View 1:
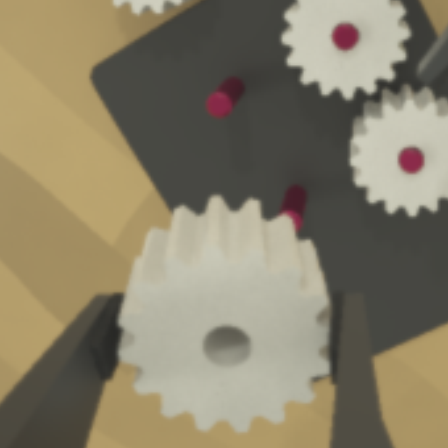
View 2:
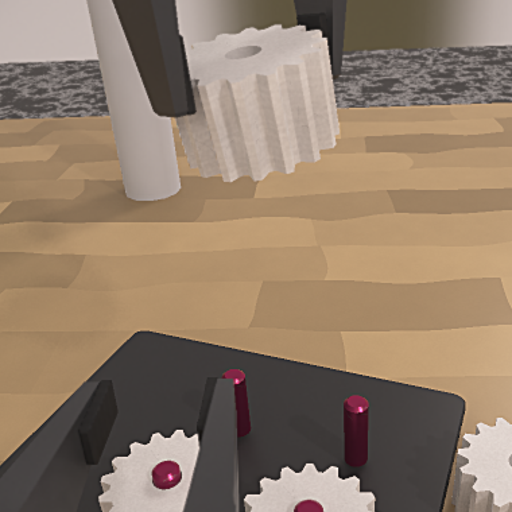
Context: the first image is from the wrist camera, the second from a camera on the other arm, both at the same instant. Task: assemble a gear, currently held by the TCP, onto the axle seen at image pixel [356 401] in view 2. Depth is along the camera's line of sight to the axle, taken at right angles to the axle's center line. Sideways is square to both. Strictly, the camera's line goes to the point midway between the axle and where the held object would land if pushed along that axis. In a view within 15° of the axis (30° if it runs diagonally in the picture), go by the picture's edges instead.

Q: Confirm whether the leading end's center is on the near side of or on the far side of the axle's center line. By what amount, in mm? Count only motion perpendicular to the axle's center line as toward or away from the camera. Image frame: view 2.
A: Far side, 0.7 mm
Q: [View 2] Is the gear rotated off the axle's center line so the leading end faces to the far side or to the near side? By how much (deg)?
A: Far side, 6 deg
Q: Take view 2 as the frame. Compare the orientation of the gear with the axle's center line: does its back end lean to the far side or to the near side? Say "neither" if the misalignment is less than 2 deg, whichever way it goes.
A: Near side
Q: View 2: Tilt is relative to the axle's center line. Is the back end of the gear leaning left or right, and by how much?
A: Left, 7°
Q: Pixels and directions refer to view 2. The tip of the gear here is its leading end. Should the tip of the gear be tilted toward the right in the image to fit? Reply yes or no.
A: no
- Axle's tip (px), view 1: x=218, y=106
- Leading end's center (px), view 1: x=227, y=286
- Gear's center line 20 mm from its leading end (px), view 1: x=227, y=336
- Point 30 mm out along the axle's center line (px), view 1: x=198, y=131
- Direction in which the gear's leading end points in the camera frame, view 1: [-0.20, -0.33, 0.92]
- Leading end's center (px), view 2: x=263, y=143
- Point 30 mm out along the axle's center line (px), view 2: x=356, y=327
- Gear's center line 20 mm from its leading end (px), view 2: x=246, y=67
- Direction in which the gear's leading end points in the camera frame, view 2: [0.16, 0.78, 0.60]
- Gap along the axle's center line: 89.4 mm
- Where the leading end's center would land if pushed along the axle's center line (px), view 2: x=282, y=402
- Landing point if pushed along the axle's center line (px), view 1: x=276, y=155
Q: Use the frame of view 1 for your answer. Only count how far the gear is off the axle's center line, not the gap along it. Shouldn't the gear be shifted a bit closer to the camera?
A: Yes
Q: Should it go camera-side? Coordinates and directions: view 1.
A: Yes.
